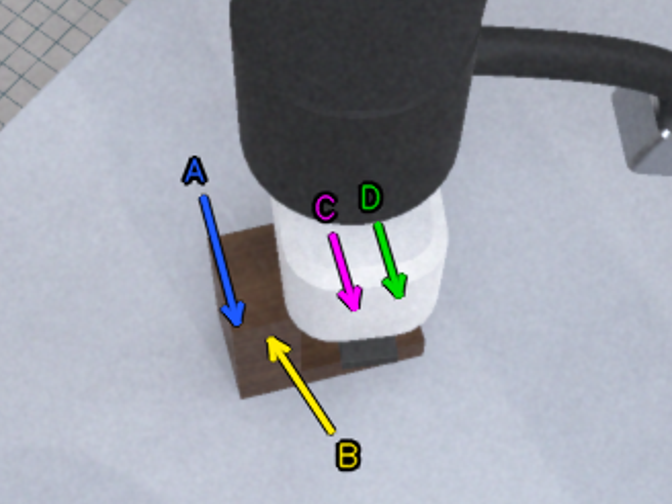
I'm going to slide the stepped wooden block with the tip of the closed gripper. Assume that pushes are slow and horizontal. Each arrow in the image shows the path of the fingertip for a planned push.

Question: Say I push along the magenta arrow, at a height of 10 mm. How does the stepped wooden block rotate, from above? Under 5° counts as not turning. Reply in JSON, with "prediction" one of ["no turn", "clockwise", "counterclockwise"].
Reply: {"prediction": "clockwise"}
